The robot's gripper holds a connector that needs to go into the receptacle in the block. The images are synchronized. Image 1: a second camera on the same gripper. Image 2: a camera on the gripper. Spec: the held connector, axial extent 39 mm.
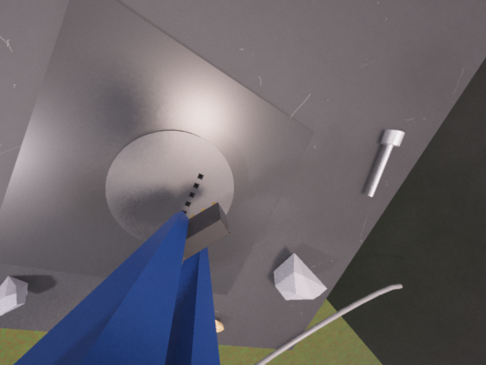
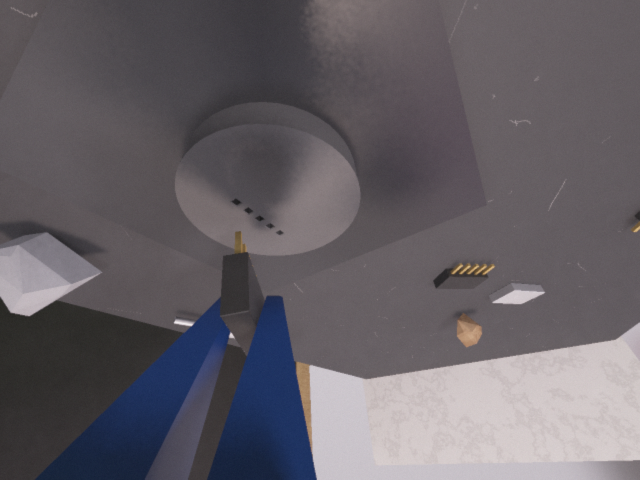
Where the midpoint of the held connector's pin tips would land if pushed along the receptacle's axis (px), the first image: [189, 201]

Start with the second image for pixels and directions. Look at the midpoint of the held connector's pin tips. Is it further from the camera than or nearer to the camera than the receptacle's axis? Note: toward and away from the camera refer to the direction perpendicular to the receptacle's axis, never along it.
Nearer

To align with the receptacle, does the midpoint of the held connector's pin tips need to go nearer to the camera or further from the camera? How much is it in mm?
Further, 3.1 mm
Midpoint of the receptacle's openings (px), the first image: [192, 195]
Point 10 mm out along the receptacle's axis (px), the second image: [258, 233]
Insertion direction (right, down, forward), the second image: [-0.06, -0.80, 0.59]

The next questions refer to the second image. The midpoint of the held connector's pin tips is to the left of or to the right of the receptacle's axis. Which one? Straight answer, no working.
Left

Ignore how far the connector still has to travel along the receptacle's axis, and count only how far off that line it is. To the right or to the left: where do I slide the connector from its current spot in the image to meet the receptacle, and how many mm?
To the right, 4.1 mm
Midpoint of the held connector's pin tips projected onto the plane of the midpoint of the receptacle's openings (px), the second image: [252, 214]

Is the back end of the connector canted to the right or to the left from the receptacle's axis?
Right

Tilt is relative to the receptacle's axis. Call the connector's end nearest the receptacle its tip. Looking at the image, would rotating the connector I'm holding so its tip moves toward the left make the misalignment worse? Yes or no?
Yes
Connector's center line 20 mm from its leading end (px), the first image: [190, 230]
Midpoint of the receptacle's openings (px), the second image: [259, 219]

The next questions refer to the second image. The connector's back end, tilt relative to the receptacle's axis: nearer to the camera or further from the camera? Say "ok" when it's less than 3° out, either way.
Nearer

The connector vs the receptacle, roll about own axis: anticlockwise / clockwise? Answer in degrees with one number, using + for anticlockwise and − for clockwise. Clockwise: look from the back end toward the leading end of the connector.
-35
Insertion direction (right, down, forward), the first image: [-0.32, -0.29, 0.90]
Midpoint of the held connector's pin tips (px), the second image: [247, 256]
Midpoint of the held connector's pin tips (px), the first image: [192, 216]
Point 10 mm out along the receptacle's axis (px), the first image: [193, 199]

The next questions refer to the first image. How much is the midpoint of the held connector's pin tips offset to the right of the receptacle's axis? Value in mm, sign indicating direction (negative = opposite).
-2.7

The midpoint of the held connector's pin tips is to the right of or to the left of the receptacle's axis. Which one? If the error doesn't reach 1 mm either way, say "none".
Left

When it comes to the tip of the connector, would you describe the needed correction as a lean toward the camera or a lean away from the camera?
Toward

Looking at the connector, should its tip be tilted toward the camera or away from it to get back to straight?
toward

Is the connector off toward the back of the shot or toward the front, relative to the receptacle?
Toward the back

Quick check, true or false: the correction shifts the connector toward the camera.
True
